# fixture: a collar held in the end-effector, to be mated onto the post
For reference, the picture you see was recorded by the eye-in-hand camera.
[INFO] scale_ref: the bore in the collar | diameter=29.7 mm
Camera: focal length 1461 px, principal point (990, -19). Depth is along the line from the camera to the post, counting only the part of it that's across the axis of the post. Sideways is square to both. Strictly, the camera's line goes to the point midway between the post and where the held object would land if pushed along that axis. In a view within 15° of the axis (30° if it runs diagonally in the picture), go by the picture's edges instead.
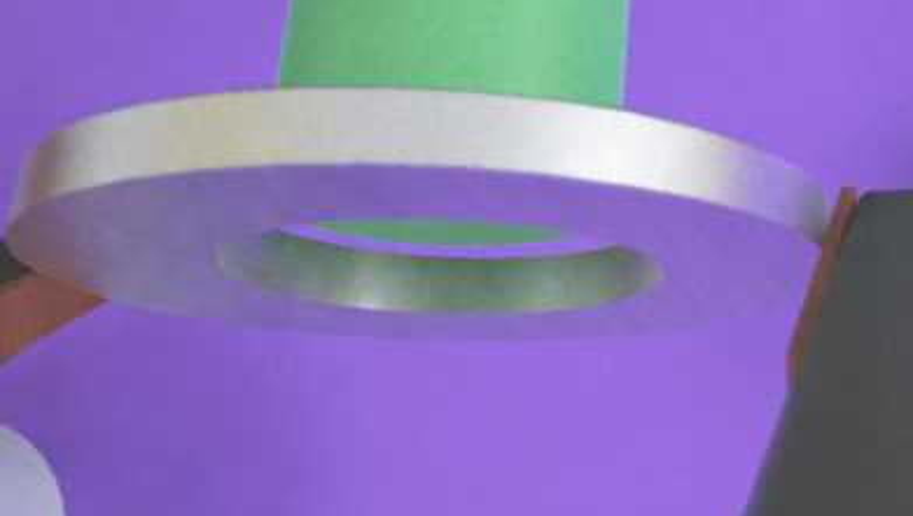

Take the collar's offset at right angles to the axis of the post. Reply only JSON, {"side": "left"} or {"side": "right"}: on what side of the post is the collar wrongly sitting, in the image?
{"side": "right"}
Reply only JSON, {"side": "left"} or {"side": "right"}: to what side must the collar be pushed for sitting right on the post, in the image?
{"side": "left"}
